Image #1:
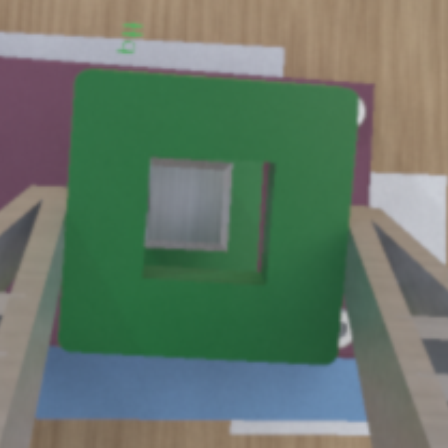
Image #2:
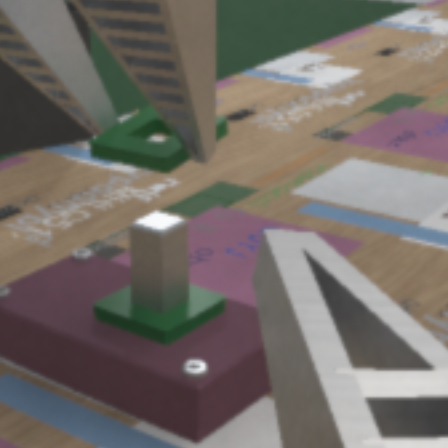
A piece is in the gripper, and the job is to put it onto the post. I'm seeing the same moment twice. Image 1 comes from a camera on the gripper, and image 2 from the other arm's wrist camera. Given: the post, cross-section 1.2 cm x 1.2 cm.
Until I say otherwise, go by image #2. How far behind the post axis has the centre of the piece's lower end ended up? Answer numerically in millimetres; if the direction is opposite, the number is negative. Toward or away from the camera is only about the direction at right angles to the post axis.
0.0

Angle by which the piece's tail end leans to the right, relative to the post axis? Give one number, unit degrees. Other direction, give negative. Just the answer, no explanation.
-7

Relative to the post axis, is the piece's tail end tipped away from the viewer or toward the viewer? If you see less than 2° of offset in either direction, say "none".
toward

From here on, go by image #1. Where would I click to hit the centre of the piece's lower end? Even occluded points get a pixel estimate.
[206, 210]

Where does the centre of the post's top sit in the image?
[186, 204]

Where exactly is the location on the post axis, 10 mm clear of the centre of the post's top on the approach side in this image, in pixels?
[191, 208]

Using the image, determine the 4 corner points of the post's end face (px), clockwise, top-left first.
[152, 166], [224, 170], [220, 243], [147, 239]

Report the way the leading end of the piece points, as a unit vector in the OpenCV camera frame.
[-0.05, -0.06, 1.00]

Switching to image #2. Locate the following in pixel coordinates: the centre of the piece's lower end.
[160, 145]

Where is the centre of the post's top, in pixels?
[158, 220]

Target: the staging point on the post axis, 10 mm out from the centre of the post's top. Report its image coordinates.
[158, 187]

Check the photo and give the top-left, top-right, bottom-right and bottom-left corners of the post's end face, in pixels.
[134, 222], [156, 211], [182, 219], [161, 229]

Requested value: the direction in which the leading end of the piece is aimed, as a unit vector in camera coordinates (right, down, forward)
[0.17, 0.93, 0.33]

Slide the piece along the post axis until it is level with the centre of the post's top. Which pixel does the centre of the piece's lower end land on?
[161, 220]

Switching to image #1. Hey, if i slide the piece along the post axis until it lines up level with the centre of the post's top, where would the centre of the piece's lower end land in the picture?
[191, 201]
